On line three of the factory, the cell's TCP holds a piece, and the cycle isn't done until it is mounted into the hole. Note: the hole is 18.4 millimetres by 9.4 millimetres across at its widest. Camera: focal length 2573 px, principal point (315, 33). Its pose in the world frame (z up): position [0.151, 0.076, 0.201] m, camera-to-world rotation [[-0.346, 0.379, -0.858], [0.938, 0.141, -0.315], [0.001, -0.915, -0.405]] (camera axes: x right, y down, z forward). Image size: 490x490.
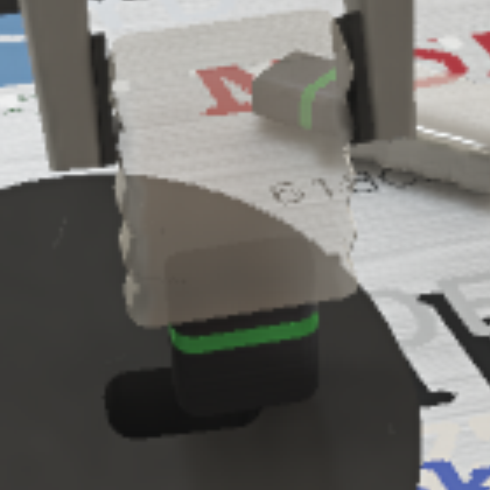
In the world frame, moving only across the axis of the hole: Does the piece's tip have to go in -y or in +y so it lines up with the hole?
-y
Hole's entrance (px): (183, 399)

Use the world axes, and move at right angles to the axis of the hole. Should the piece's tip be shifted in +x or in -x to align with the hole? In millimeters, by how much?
3.8 mm +x

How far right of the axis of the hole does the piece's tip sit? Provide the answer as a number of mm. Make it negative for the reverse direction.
7.3

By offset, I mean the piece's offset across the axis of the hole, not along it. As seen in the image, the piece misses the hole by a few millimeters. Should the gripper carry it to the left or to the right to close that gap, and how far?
To the left, 7.3 mm

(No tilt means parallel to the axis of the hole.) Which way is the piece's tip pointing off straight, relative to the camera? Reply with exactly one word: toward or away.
toward

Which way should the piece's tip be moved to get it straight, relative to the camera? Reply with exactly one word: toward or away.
away

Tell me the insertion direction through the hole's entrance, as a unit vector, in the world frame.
[-0.37, -0.23, -0.90]
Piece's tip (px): (246, 387)

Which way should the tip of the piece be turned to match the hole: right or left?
Left

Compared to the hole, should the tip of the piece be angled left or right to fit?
Left.
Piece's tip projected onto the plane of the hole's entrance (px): (246, 394)
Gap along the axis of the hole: 1.5 mm
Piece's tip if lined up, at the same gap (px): (183, 392)

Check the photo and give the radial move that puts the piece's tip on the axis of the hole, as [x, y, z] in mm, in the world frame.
[3.8, -6.4, 0.1]

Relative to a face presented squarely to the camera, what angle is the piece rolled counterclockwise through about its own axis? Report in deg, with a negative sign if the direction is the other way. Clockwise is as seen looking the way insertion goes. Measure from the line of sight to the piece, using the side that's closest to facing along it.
8
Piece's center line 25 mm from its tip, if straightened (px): (263, 262)
